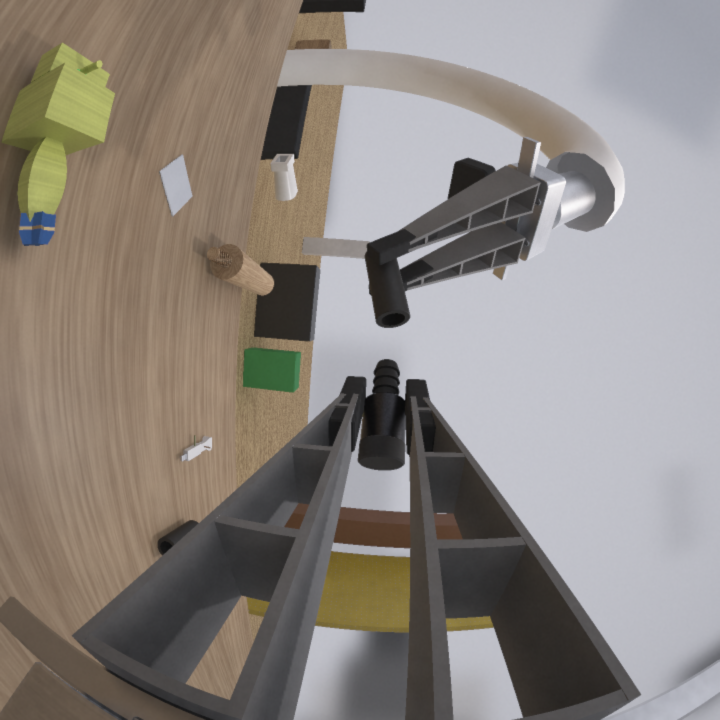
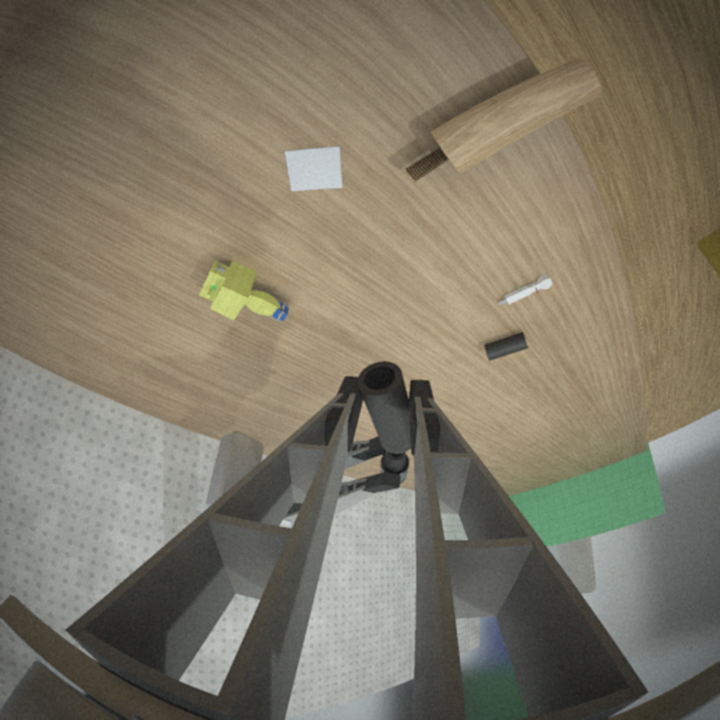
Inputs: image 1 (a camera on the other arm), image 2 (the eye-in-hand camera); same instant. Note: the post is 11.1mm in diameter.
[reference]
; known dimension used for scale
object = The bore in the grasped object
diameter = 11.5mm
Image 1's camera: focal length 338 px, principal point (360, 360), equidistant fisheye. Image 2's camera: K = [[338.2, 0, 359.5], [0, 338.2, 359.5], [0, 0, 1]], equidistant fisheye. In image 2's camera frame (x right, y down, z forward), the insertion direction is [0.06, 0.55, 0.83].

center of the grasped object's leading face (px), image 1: (393, 319)
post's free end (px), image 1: (387, 365)
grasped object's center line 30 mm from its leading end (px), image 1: (383, 270)
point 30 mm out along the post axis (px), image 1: (389, 313)
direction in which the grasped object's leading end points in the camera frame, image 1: [0.12, 0.91, -0.40]
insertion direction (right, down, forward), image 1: [-0.09, 0.81, -0.58]
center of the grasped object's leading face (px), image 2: (399, 438)
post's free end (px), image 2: (396, 452)
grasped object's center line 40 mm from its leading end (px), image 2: (379, 378)
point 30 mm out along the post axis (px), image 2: (398, 431)
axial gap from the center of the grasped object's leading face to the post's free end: 0.0266 m
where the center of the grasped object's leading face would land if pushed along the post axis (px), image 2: (397, 455)
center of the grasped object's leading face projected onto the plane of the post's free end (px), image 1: (391, 366)

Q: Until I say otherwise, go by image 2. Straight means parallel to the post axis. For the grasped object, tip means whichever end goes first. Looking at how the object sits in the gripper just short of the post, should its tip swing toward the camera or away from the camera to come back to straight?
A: Its tip should swing 11° away from the camera.

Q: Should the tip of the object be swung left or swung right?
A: It should be swung left.

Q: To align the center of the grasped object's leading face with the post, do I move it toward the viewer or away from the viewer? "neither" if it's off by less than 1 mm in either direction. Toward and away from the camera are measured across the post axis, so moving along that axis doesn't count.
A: away

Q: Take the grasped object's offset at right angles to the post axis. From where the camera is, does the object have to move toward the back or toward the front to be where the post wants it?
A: back

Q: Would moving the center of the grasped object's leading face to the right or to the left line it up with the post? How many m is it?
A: left, 0.0007 m

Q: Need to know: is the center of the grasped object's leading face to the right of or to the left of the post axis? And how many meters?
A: right, 0.0007 m

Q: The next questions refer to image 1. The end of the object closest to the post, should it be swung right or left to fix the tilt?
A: It should be swung left.

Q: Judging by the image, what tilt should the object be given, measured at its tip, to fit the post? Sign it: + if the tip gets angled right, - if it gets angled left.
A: -12°

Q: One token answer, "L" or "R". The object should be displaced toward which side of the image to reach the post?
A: L

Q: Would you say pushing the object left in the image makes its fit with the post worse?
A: No
